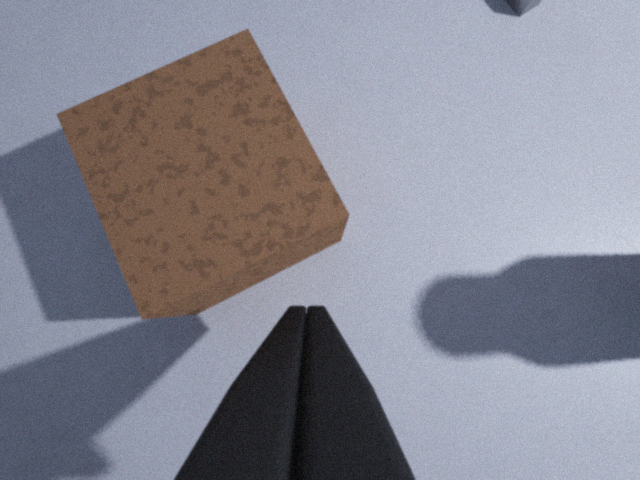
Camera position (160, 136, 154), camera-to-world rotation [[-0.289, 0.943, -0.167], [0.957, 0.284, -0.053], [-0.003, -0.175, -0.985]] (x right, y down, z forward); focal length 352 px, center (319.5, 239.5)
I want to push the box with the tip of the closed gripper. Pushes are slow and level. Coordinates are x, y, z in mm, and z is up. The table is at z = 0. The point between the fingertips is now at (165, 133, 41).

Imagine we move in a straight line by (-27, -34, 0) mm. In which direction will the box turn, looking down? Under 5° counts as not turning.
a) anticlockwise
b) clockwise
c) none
c

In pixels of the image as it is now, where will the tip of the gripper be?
(232, 207)

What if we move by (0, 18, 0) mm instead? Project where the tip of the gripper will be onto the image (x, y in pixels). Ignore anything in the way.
(363, 334)

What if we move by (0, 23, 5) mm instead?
(380, 340)

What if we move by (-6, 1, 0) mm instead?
(315, 300)
